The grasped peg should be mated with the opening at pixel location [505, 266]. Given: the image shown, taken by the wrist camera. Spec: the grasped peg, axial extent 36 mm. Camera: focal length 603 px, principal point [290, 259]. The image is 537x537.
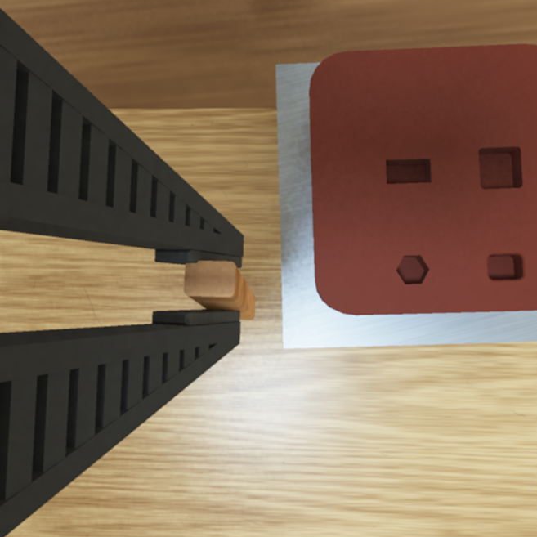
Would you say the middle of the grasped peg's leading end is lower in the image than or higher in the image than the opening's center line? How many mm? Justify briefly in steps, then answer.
Tip at [236, 306], opening at [505, 266]
Gap along the axis ≈ 33.2 mm
Pushed straight in, it lands at [251, 305]
Its miss has a component of 38.1 px down in the image
Scale that way ≈ 3.68 px/mm
Offset = 38.1 / 3.68 = 10.4 mm
Final answer: lower, 10.4 mm
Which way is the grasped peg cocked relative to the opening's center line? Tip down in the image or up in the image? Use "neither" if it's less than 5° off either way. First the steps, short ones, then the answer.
Tip at [236, 306]
30 mm back along its center line: [215, 284]
If it were straight, that would be at [213, 308]
The difference has a component of 23.4 px up in the image
At about 5.93 px/mm, that's 23.4 / 5.93 = 3.9 mm
Its tail end leans asin(3.9 / 30) = 7° that way, so its tip points down in the image
Final answer: down
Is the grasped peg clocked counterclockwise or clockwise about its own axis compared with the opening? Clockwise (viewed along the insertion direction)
clockwise
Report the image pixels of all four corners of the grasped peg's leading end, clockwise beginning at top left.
[218, 292], [255, 293], [254, 320], [217, 318]
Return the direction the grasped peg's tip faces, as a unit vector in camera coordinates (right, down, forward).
[0.03, 0.20, 0.98]
